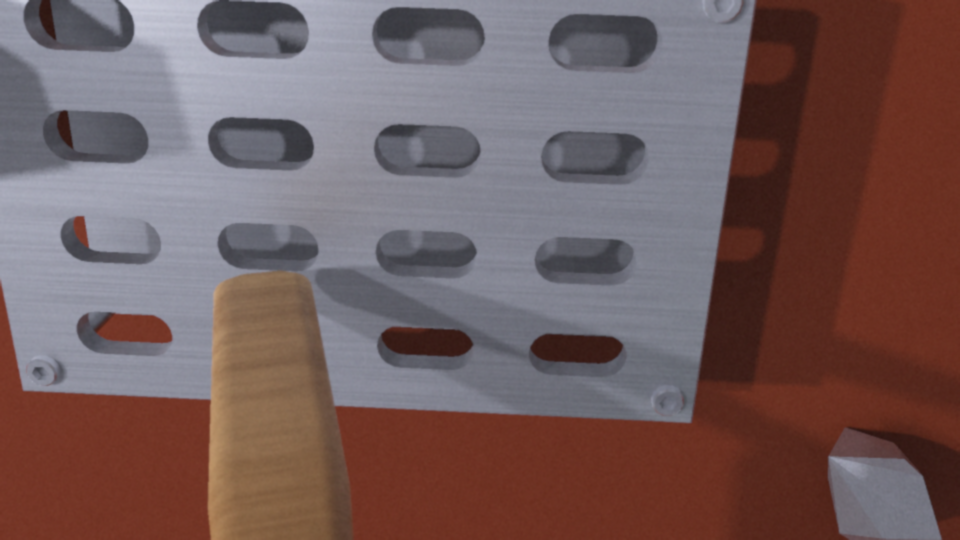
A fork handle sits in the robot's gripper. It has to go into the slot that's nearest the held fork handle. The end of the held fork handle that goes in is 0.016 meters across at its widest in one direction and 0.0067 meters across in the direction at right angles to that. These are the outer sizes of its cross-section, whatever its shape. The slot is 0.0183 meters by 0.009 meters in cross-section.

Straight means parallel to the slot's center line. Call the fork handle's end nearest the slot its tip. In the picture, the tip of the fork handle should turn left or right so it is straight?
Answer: right

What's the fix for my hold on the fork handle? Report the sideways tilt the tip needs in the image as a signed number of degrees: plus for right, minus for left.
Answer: 17°

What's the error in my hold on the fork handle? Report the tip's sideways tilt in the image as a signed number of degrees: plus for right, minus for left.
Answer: -17°

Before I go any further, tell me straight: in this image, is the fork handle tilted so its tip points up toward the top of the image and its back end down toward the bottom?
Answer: Yes

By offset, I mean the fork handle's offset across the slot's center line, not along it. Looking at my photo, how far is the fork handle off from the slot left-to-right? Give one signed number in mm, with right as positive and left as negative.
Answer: +1.7 mm

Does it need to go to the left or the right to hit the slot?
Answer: left

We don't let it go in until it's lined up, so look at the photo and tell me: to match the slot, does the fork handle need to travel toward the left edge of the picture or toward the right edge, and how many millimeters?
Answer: Toward the left edge, 1.7 mm

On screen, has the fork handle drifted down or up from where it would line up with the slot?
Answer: Down

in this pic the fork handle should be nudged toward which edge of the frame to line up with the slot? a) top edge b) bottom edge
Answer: a
